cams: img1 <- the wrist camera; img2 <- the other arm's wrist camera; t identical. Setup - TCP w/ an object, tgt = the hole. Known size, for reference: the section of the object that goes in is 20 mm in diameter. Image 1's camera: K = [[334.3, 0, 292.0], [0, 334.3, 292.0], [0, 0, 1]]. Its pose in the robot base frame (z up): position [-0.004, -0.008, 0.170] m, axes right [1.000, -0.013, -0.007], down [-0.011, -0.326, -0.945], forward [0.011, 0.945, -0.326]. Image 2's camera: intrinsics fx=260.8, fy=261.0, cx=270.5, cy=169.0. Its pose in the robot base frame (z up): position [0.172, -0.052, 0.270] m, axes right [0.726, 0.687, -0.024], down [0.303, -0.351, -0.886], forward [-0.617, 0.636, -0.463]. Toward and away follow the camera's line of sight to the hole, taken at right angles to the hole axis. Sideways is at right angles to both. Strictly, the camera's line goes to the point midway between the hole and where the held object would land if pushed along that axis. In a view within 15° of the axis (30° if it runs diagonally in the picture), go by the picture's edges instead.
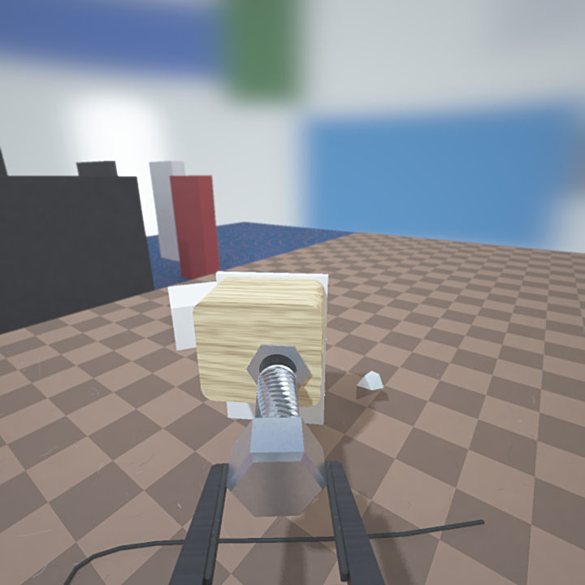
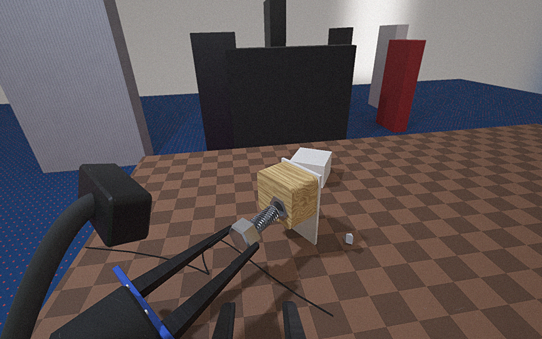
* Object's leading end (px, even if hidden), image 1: [277, 379]
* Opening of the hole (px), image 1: [277, 371]
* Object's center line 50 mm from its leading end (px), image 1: [277, 463]
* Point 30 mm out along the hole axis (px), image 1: [267, 407]
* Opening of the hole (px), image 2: [278, 208]
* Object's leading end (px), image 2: [274, 211]
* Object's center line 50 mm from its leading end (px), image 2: [244, 234]
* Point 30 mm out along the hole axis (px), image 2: [259, 218]
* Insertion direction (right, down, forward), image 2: [0.77, -0.31, 0.55]
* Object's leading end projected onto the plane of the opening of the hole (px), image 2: [278, 209]
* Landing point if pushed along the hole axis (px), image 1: [279, 371]

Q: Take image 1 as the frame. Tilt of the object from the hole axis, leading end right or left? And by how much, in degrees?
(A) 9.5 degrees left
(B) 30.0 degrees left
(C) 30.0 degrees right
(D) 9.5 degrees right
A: A
